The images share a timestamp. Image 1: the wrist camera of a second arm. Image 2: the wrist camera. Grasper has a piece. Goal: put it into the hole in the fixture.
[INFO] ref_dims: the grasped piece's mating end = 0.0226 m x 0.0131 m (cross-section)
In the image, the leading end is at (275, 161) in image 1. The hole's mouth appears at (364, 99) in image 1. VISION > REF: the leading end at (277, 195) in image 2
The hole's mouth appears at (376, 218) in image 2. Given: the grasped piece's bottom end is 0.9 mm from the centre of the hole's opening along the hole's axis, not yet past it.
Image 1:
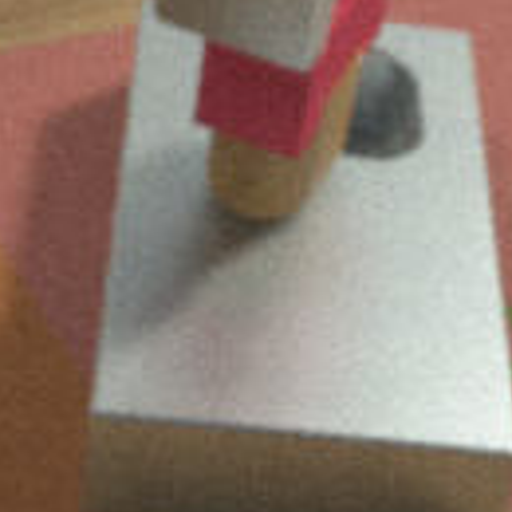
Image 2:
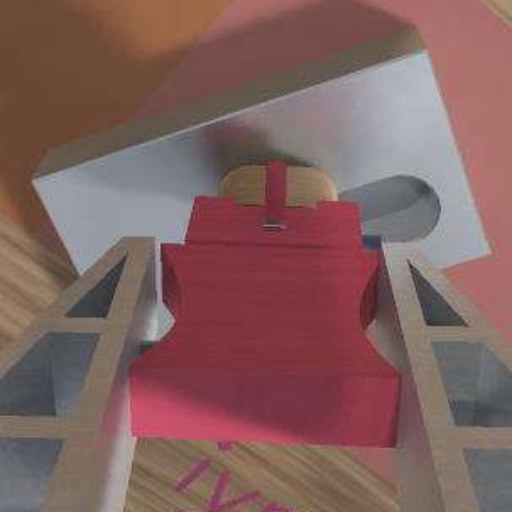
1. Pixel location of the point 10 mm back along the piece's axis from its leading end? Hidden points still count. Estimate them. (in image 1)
(287, 95)
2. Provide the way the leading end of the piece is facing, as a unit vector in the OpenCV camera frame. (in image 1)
[-0.17, 0.79, 0.59]
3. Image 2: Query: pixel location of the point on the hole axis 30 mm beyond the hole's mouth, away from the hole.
(395, 308)
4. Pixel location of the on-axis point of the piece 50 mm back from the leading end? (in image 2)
(267, 366)
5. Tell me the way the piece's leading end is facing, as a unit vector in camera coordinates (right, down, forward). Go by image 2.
[0.04, -0.38, 0.93]
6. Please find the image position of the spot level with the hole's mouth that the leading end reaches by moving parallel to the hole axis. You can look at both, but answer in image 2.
(277, 193)
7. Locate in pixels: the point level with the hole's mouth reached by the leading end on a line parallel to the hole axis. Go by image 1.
(274, 167)
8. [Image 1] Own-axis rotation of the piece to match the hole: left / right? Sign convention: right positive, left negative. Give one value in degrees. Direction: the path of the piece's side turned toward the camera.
21
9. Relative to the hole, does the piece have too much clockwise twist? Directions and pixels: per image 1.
Yes.
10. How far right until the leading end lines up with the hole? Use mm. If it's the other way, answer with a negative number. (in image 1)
9.3
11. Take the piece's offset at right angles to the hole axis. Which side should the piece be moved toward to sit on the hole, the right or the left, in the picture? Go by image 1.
right
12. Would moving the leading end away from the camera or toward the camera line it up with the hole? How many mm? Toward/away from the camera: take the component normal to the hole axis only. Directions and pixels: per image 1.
Away, 17.1 mm
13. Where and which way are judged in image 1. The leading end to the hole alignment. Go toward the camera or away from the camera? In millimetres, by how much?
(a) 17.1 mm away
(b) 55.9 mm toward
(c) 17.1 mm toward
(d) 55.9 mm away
a
